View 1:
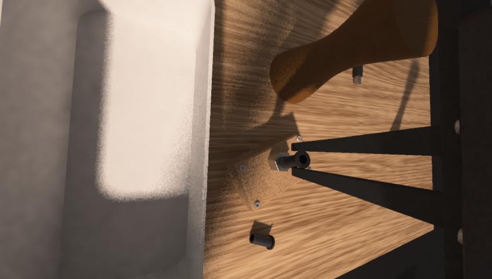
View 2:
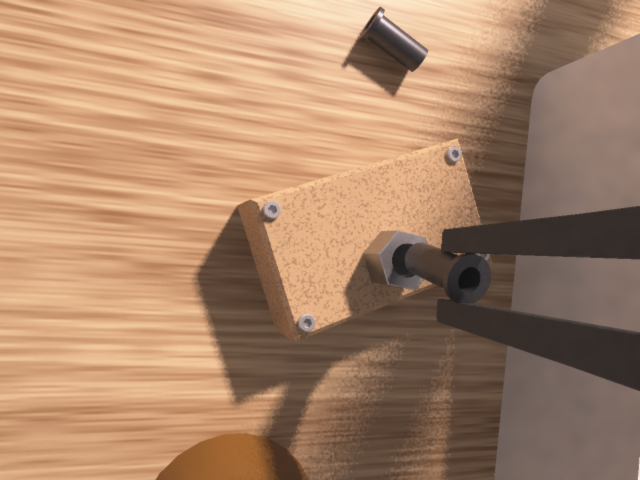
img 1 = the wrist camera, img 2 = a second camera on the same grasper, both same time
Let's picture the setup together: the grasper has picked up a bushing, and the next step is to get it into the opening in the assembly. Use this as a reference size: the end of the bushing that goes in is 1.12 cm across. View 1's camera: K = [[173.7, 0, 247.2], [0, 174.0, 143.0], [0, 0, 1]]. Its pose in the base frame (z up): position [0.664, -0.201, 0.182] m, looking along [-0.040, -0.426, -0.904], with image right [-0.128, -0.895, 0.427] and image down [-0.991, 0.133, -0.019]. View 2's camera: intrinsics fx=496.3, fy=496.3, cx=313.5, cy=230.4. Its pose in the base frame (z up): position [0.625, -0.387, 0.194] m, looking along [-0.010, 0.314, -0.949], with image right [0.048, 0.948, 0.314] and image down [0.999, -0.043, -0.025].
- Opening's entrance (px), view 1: [284, 161]
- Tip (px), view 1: [284, 163]
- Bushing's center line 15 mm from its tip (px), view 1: [294, 161]
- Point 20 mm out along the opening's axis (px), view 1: [298, 163]
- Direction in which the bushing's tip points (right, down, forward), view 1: [-0.37, 0.22, 0.90]
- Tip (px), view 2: [419, 258]
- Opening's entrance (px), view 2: [407, 260]
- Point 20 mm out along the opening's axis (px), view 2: [439, 262]
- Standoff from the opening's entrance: 3.9 mm
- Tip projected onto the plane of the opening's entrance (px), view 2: [413, 258]
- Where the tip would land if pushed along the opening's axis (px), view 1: [282, 162]

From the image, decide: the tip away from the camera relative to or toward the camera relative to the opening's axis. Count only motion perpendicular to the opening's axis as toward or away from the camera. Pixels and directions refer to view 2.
Away

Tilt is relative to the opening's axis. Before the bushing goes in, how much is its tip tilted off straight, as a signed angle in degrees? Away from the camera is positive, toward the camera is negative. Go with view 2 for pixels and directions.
-2.9°

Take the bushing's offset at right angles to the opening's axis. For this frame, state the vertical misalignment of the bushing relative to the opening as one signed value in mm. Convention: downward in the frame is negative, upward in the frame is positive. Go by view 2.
+0.9 mm

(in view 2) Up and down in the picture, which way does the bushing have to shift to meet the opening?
Down

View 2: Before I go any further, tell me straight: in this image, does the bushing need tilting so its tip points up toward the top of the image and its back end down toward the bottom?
No

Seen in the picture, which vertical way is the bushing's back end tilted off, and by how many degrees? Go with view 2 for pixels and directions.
Down, 11.5°

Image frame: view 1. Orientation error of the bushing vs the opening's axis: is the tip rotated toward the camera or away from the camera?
Away

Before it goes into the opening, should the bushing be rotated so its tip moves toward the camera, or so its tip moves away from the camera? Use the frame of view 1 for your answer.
It should be rotated so its tip moves toward the camera.
